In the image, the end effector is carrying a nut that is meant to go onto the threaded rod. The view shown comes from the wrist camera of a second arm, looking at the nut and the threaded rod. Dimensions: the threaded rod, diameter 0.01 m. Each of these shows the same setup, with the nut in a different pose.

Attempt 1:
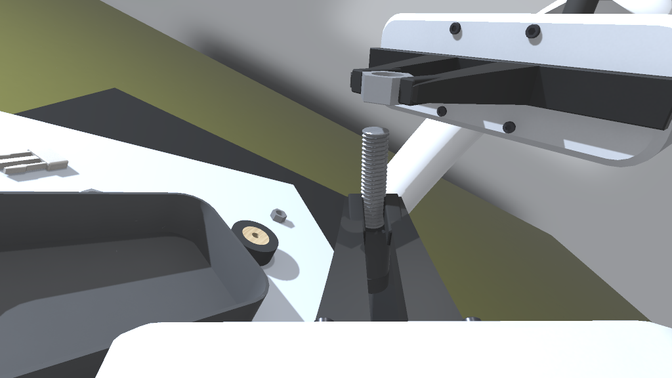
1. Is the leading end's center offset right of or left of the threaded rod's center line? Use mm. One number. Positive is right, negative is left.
2.9
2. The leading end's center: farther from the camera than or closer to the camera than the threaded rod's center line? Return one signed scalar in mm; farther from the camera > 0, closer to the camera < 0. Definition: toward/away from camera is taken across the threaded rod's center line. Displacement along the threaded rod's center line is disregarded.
-1.2
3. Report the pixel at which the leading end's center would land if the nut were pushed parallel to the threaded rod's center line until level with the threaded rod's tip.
(383, 131)

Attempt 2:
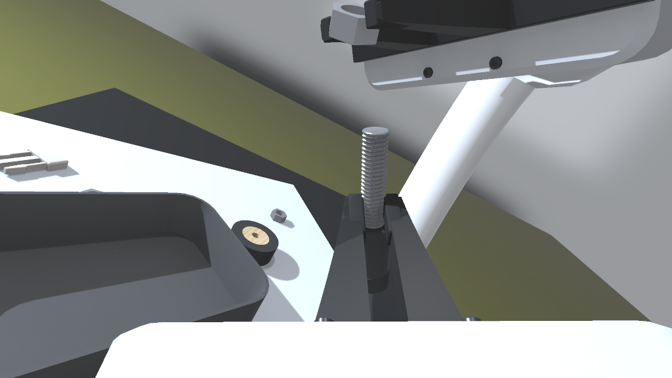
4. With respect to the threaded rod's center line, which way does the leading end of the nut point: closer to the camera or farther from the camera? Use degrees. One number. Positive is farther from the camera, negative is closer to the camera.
15
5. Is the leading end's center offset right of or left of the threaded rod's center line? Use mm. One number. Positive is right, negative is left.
-9.0
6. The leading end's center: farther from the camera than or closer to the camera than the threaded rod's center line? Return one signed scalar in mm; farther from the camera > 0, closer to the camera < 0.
8.4
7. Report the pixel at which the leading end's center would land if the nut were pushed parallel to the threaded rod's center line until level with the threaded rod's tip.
(351, 123)

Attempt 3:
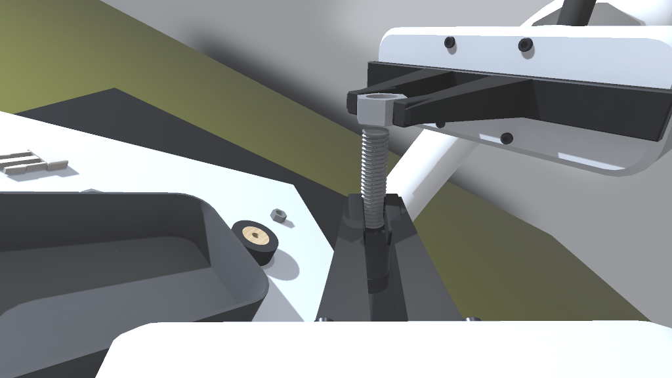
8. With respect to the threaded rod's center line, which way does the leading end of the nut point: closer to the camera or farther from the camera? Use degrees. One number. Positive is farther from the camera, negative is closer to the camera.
-3
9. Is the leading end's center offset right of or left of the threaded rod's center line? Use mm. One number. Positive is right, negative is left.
1.7
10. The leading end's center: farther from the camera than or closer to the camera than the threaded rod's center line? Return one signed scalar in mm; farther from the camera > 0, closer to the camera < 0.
-1.6
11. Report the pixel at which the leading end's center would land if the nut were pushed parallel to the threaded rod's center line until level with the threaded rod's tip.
(380, 131)

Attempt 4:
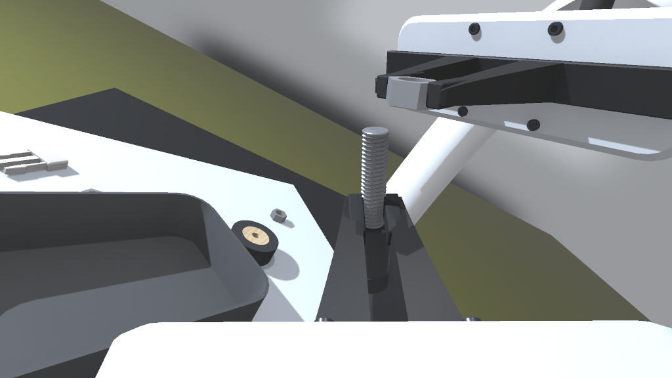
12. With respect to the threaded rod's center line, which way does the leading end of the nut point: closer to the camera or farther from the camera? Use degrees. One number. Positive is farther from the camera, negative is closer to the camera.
-1
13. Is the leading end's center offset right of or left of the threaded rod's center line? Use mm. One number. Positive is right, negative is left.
11.5
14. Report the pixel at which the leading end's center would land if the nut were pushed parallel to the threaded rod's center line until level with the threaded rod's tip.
(408, 130)

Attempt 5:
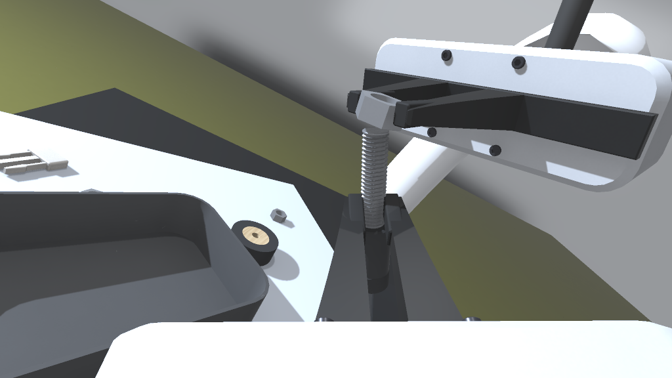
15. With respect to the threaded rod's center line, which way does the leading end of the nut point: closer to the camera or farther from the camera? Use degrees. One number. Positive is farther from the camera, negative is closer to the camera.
0
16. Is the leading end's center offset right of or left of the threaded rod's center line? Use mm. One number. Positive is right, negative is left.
0.5
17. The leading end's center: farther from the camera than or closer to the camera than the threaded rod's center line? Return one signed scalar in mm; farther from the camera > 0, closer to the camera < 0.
1.9
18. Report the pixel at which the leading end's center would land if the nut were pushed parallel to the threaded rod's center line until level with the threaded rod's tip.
(377, 128)

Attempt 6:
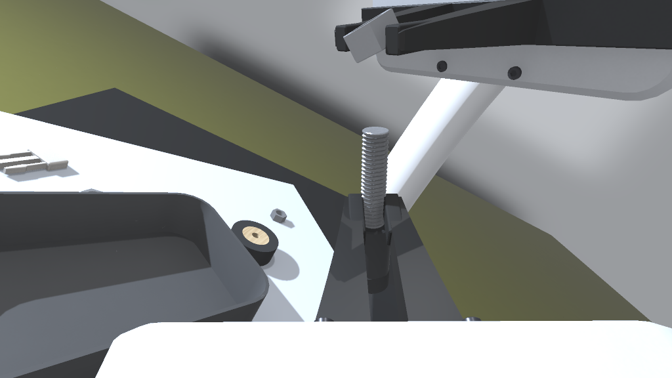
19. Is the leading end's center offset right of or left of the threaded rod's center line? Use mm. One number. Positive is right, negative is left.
-0.1
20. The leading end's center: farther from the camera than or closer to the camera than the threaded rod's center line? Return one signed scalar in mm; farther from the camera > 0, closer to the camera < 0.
-3.8
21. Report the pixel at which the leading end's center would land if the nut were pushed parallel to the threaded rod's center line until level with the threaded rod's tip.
(375, 132)

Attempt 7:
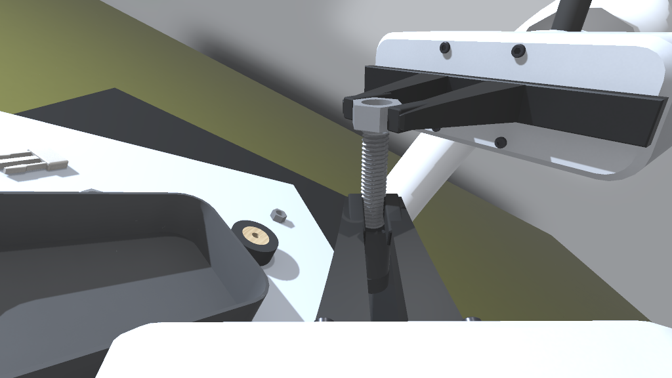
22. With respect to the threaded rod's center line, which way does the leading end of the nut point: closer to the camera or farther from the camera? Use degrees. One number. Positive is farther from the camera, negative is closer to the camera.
0
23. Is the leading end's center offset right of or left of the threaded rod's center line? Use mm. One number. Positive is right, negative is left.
0.0
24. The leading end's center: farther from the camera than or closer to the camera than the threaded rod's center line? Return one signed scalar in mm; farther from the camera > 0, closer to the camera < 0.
0.0
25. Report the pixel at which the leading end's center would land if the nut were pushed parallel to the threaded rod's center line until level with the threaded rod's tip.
(375, 129)

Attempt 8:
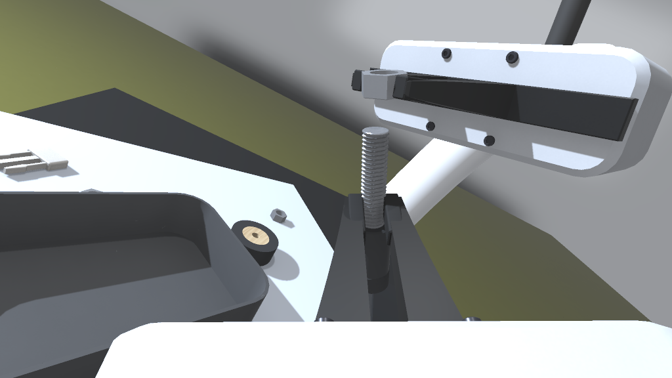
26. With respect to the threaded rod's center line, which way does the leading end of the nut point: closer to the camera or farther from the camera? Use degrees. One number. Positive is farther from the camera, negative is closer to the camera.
1
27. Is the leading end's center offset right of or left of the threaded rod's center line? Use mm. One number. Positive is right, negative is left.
2.2
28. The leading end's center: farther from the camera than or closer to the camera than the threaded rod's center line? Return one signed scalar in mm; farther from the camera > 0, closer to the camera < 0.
15.8
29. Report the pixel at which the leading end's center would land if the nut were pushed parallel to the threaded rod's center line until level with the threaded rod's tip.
(382, 119)
